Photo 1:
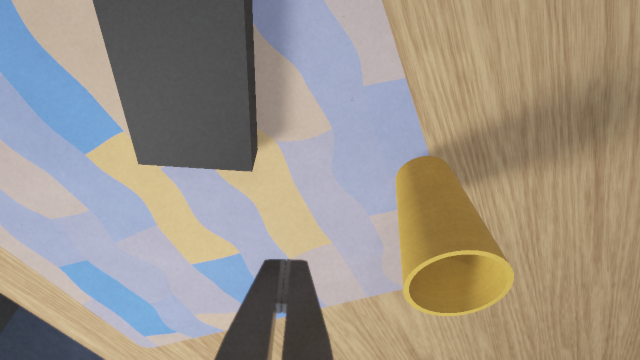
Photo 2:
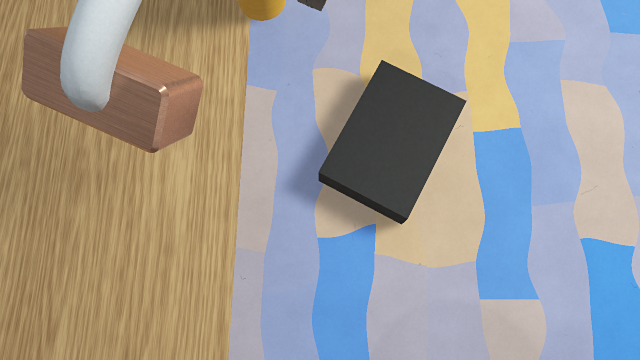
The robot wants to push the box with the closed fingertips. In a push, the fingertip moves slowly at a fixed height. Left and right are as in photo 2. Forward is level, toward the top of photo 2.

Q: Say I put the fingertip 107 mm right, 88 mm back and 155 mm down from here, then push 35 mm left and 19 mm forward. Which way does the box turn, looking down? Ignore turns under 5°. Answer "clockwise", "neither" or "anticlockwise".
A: clockwise
